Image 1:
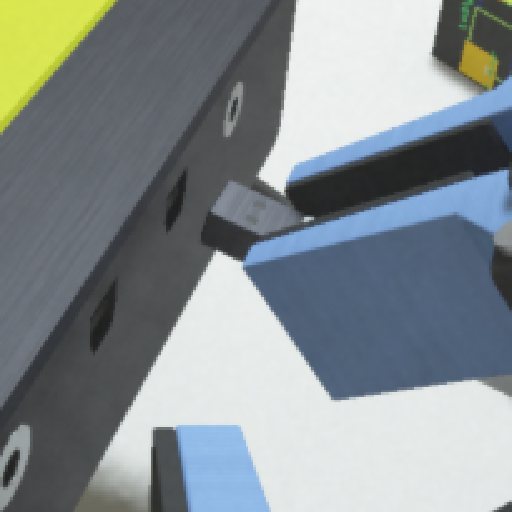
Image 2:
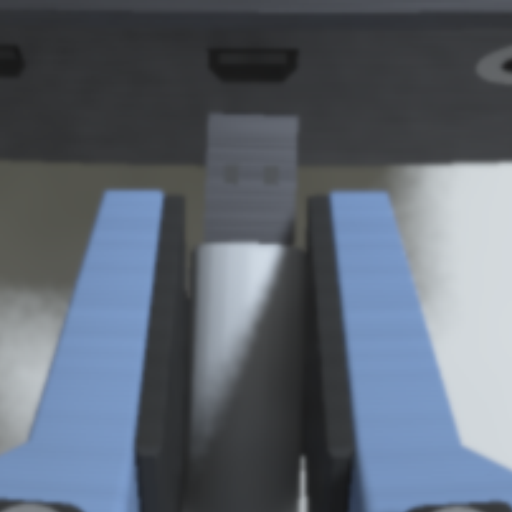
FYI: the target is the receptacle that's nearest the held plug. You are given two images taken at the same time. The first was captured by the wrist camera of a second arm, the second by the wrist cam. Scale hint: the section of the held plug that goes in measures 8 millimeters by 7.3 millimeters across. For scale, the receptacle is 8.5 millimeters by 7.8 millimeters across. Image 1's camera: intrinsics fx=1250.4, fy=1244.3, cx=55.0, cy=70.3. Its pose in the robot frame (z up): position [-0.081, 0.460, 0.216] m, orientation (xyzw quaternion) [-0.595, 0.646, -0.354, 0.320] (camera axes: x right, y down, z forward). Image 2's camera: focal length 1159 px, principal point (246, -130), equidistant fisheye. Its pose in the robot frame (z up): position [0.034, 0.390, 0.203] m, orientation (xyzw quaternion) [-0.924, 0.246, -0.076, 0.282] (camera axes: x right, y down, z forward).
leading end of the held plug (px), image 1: (212, 213)
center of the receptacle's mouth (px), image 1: (175, 202)
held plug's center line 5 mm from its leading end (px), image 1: (244, 228)
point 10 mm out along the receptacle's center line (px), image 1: (242, 222)
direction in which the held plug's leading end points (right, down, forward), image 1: [-0.88, -0.40, 0.27]
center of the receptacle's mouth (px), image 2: (252, 66)
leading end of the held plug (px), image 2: (253, 120)
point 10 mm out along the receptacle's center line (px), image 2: (252, 165)
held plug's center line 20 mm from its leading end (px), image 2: (246, 335)
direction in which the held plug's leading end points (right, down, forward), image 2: [0.03, -0.92, 0.40]
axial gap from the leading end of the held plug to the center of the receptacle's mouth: 6 mm
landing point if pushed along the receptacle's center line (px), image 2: (253, 66)
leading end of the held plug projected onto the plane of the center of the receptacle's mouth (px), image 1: (175, 202)
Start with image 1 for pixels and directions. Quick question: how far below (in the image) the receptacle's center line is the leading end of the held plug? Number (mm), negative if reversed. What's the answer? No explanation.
0
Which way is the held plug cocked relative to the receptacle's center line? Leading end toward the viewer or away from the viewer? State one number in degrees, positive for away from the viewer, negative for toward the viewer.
-6
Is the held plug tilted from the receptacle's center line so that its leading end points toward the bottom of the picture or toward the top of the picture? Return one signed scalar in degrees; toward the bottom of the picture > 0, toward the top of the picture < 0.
-9
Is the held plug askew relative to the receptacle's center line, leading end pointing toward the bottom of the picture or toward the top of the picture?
up
